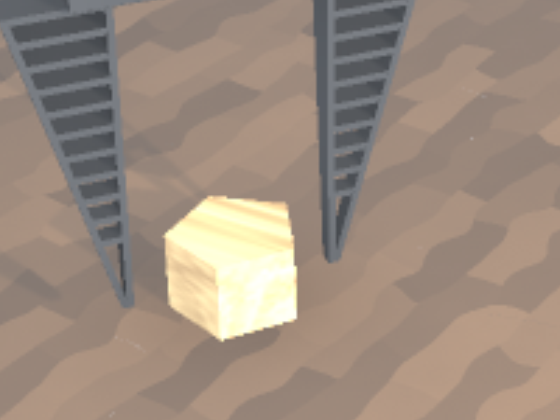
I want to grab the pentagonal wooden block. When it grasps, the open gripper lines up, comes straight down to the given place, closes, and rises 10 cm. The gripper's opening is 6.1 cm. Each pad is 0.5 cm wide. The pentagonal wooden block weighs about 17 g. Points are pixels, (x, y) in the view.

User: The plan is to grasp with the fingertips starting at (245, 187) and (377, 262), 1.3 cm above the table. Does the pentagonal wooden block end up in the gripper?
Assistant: No
